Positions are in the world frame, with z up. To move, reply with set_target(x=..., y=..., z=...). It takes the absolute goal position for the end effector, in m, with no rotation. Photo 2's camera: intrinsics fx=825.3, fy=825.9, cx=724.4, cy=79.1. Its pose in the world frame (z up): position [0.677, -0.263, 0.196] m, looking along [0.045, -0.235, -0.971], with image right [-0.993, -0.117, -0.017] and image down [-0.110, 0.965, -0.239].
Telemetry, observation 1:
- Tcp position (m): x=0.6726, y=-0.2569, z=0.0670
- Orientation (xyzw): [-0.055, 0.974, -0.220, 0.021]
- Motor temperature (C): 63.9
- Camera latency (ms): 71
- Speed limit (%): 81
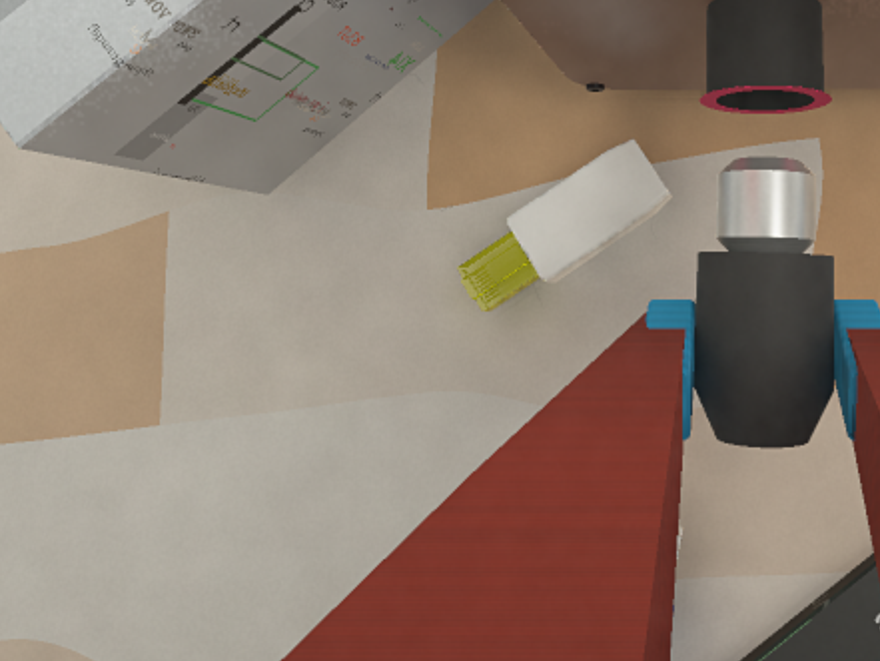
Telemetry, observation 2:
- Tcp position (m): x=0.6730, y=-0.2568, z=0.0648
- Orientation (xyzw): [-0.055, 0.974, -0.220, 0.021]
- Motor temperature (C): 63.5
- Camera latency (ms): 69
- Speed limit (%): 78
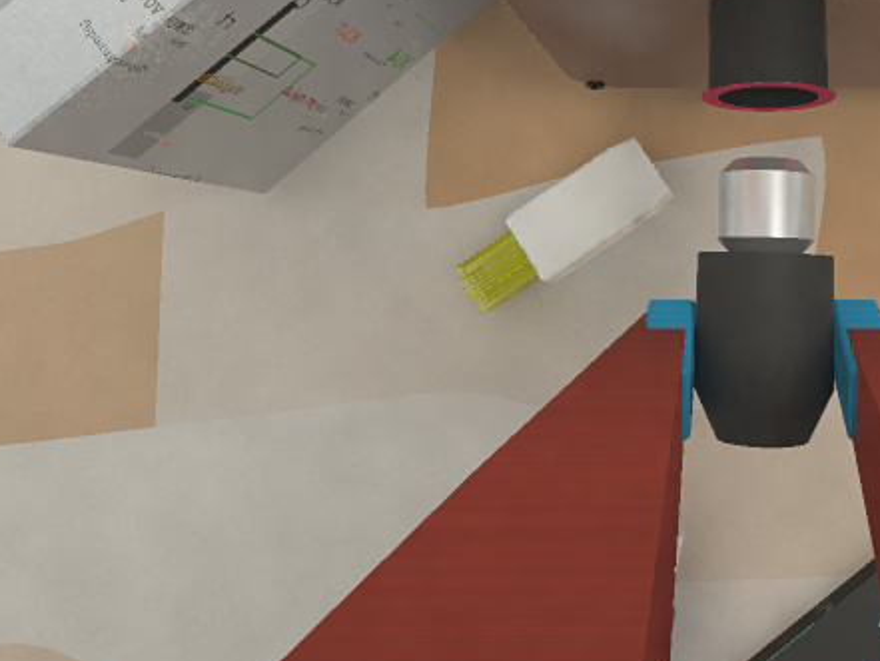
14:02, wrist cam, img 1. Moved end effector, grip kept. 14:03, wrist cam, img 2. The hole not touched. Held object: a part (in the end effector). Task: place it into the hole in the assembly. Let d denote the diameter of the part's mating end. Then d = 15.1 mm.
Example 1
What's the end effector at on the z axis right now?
0.0648 m
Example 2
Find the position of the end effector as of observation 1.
x=0.6726, y=-0.2569, z=0.0670
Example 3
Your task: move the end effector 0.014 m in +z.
set_target(x=0.6730, y=-0.2568, z=0.0788)
